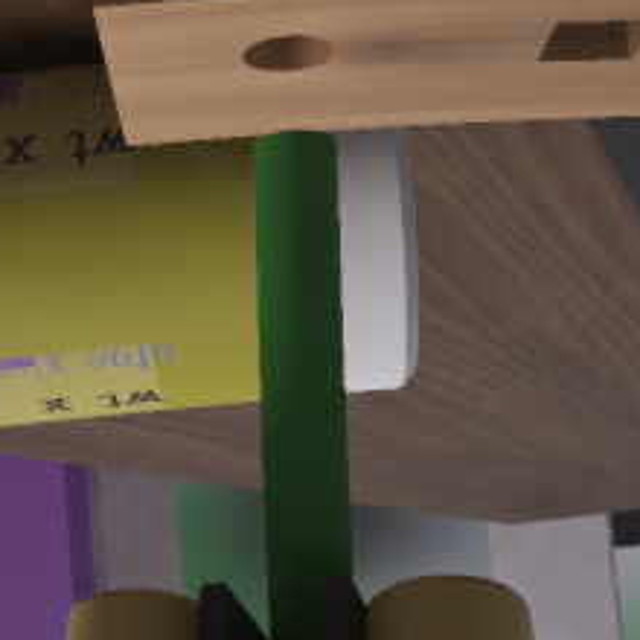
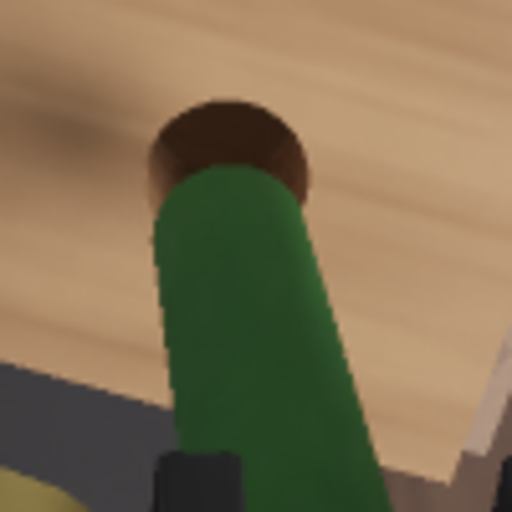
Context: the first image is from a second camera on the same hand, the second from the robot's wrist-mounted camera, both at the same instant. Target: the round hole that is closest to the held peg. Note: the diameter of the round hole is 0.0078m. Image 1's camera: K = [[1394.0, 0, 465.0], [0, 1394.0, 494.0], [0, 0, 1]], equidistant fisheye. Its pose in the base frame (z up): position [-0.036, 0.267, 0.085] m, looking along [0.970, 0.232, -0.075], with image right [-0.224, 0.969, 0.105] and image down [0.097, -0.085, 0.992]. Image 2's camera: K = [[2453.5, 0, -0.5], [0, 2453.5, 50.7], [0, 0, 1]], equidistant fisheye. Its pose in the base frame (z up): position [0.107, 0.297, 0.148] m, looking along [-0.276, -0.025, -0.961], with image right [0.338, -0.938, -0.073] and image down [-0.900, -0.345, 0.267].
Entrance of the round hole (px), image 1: [289, 54]
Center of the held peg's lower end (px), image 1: [295, 143]
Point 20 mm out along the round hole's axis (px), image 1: [307, 282]
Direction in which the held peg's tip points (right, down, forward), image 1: [-0.05, -1.00, 0.07]
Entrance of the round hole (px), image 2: [226, 178]
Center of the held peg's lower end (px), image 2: [229, 238]
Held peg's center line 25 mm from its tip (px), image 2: [281, 484]
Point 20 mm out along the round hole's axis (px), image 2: [234, 339]
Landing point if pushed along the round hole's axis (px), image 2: [226, 180]
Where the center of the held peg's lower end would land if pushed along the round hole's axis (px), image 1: [288, 53]
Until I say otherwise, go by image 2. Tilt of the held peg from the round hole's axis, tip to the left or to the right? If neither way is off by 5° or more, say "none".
none
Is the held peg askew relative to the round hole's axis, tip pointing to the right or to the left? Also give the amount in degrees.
Left, 3.3°
